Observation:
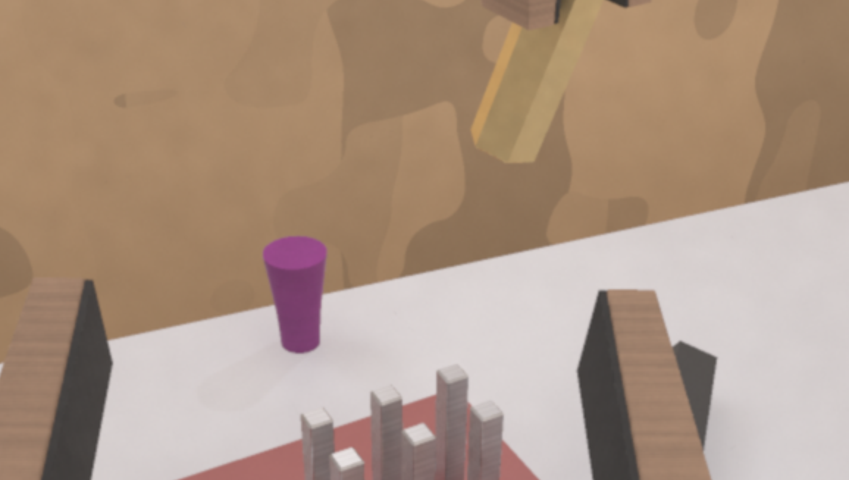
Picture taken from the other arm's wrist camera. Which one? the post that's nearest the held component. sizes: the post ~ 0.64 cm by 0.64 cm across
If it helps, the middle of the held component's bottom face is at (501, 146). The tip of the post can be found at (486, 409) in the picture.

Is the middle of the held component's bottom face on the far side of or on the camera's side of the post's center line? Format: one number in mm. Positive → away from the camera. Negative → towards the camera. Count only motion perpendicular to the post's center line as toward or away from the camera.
2.1
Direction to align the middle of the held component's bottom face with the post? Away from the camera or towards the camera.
Towards
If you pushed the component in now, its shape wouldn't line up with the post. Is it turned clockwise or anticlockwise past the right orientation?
It's turned anticlockwise past it.
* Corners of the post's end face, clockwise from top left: (472, 406), (490, 399), (501, 411), (483, 418)
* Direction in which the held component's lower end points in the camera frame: [-0.31, 0.77, 0.56]
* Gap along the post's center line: 70.0 mm
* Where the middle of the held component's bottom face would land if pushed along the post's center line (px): (487, 403)
